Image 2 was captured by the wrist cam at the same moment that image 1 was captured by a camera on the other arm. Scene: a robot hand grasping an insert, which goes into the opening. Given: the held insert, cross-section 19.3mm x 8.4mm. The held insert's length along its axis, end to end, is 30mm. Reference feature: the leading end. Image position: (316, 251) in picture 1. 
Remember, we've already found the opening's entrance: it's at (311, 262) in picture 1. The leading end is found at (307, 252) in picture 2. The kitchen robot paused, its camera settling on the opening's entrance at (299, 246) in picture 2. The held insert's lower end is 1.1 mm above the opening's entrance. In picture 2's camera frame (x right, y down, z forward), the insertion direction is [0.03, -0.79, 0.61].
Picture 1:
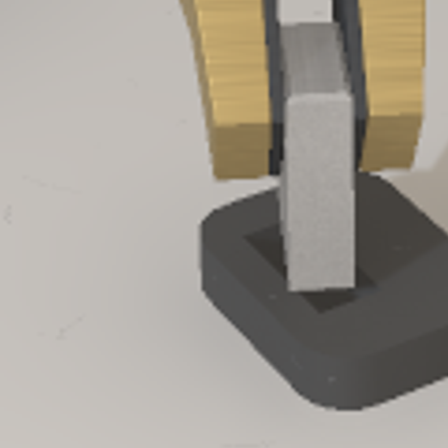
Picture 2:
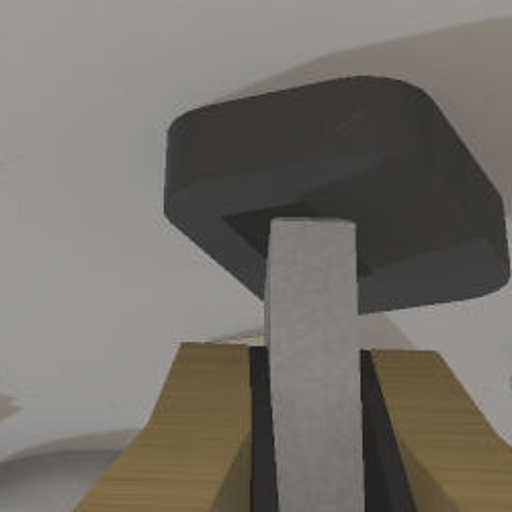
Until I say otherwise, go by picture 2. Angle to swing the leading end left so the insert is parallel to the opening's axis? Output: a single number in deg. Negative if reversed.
0
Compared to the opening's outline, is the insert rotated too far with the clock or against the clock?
with
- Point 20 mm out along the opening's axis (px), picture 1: (309, 135)
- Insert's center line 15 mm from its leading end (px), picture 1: (314, 156)
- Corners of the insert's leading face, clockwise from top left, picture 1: (285, 215), (335, 212), (347, 288), (295, 291)
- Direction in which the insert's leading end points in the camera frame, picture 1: [-0.01, 0.87, 0.49]
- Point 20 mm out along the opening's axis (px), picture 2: (301, 439)
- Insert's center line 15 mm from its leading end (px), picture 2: (308, 396)
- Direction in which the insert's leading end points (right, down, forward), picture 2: [0.04, -0.79, 0.61]
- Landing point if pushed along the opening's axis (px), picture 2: (306, 243)
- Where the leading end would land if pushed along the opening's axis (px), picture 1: (316, 257)
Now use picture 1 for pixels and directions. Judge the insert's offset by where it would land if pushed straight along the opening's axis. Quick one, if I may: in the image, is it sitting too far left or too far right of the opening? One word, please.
right
